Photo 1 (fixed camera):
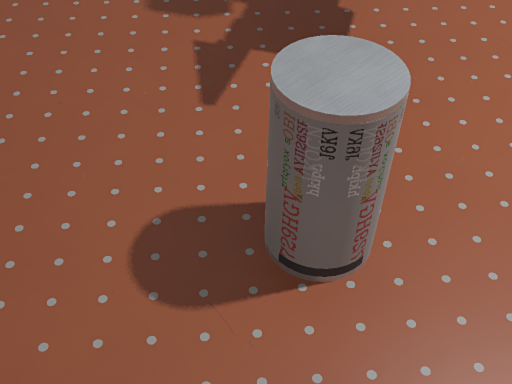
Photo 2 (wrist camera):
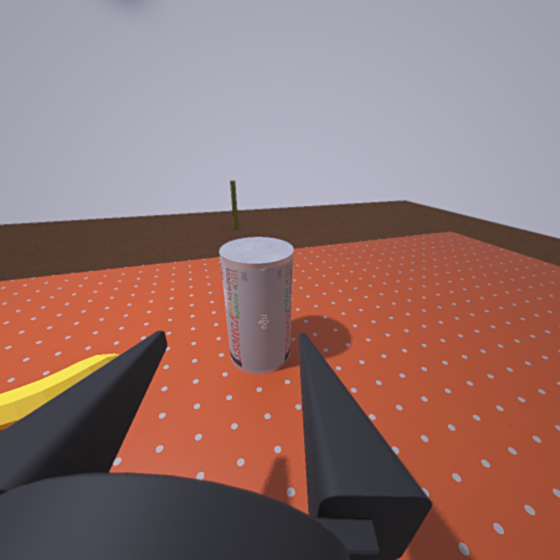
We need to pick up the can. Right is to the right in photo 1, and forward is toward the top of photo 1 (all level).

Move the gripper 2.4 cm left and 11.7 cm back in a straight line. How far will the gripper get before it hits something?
About 10.0 cm
